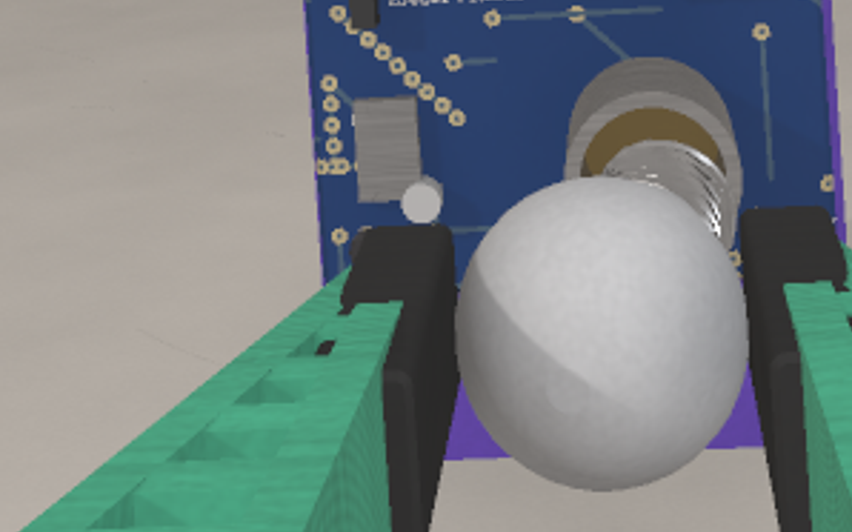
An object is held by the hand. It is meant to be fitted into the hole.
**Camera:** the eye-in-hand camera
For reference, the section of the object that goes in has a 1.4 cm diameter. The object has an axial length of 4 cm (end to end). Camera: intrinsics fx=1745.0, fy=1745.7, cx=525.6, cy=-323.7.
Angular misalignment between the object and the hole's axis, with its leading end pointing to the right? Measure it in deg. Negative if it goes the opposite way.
12
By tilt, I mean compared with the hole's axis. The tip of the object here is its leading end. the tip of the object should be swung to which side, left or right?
left
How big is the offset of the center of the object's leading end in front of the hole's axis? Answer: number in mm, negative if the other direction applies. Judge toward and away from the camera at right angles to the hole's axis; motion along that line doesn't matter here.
0.1
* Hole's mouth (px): (653, 180)
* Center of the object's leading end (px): (666, 209)
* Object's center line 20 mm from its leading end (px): (623, 287)
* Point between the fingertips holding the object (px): (599, 294)
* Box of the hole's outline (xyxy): [580, 107, 726, 252]
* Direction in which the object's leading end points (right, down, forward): [0.25, -0.03, 0.97]
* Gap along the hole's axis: 9.8 mm
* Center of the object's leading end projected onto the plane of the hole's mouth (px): (663, 178)
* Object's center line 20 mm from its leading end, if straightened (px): (673, 287)
